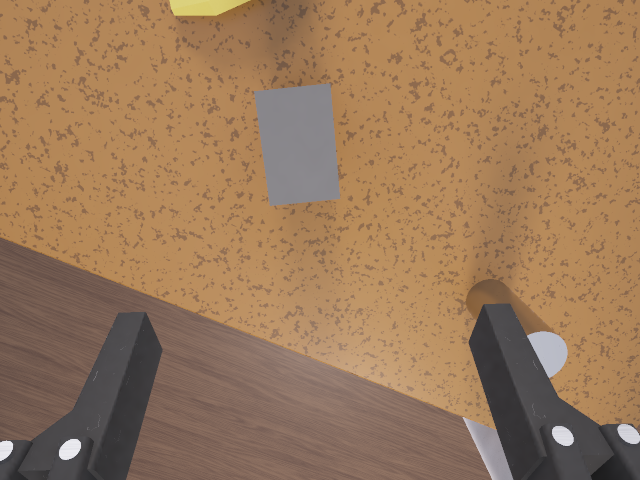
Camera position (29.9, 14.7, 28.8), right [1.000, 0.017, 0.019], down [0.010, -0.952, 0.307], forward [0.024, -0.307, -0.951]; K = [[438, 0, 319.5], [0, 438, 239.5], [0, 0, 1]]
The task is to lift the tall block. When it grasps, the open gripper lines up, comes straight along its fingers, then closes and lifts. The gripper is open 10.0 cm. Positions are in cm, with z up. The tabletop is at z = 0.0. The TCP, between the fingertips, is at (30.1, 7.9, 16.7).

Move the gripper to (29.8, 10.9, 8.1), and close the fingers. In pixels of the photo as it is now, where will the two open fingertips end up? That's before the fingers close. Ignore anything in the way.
(203, 185) and (412, 181)

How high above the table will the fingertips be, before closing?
8.1 cm

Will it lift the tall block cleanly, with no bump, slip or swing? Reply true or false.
true
